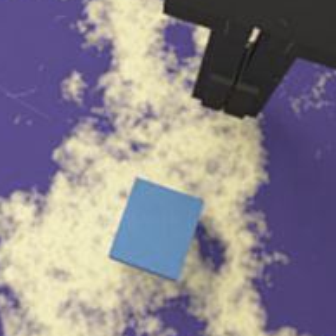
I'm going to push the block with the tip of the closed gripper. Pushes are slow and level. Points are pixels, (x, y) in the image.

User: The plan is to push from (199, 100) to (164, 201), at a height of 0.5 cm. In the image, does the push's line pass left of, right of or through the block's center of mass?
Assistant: Through it

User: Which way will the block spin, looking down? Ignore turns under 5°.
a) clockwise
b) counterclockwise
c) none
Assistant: c
